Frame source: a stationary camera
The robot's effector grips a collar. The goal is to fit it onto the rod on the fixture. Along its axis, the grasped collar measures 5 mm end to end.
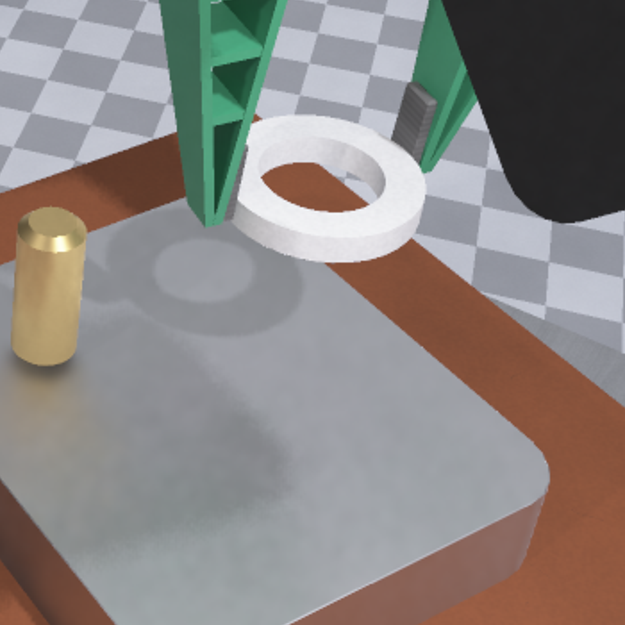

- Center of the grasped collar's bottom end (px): x=316, y=199
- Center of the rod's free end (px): x=52, y=221
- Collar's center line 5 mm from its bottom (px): x=321, y=174
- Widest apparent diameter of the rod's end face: 48 px
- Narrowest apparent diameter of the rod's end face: 30 px
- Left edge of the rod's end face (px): x=28, y=218
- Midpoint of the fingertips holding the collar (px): x=311, y=187
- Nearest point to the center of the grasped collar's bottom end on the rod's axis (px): x=53, y=212
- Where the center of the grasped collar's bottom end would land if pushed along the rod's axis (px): x=314, y=208

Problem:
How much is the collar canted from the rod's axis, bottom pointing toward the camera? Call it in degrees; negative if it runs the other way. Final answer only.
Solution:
0

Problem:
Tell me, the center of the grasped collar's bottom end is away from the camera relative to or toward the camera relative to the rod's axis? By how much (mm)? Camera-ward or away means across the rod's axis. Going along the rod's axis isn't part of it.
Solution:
Away, 12.6 mm
